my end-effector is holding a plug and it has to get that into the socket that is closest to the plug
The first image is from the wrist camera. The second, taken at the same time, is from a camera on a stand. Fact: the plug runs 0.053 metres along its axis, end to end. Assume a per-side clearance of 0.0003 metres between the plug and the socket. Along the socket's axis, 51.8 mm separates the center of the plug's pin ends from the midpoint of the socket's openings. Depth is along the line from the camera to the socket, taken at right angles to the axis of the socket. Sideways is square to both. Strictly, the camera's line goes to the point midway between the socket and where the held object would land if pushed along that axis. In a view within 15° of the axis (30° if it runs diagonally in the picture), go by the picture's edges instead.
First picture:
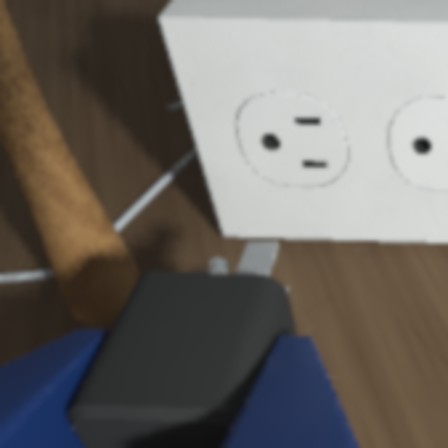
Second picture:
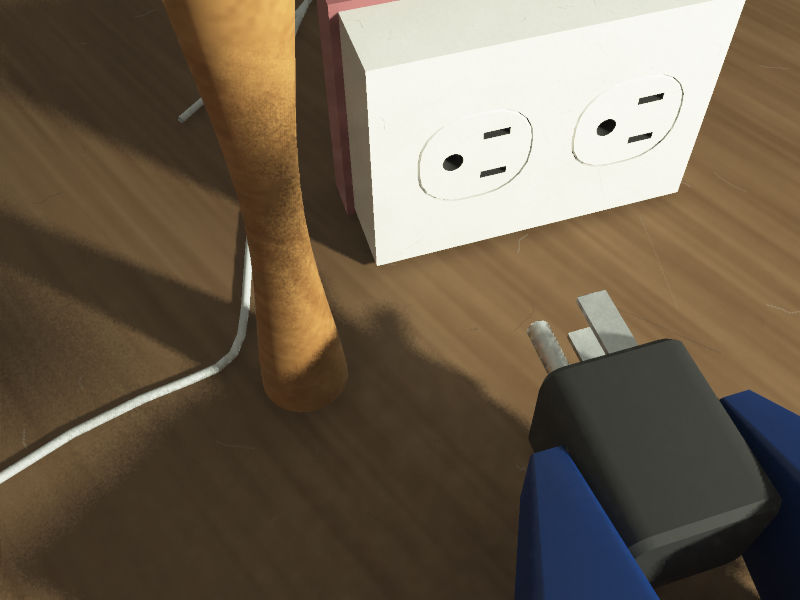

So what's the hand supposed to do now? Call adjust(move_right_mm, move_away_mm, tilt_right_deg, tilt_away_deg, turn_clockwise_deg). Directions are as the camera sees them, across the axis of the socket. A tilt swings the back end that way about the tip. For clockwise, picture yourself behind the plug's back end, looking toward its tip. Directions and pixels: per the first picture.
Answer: adjust(-0.1, 0.0, 0, 0, 0)
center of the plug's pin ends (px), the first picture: (246, 265)
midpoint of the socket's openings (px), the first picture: (292, 142)
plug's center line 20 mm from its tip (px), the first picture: (223, 328)
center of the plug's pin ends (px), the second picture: (562, 319)
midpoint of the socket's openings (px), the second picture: (475, 157)
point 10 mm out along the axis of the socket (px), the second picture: (490, 184)
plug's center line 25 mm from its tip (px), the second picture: (616, 419)
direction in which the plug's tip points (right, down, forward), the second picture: [-0.30, -0.75, 0.59]
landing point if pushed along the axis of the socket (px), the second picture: (475, 157)
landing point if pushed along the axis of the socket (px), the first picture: (292, 142)
